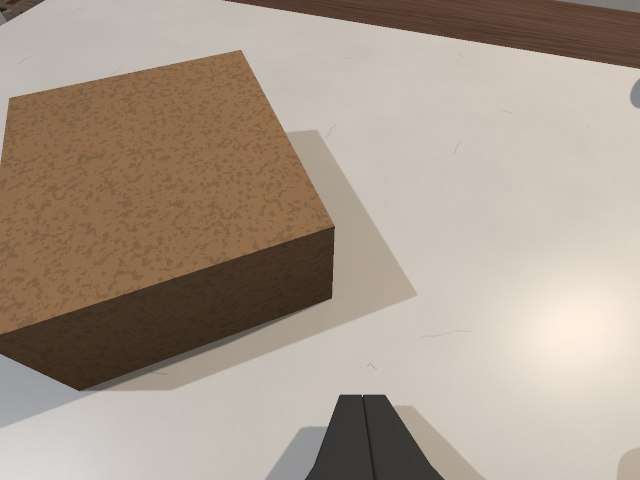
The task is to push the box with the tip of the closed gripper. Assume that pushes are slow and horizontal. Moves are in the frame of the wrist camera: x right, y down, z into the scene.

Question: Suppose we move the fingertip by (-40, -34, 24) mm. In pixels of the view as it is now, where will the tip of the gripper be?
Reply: (233, 277)

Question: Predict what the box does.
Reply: It slides along with almost no turn.

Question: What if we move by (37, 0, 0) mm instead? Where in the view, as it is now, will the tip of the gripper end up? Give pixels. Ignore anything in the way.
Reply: (499, 412)

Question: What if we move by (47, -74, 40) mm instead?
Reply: (475, 164)
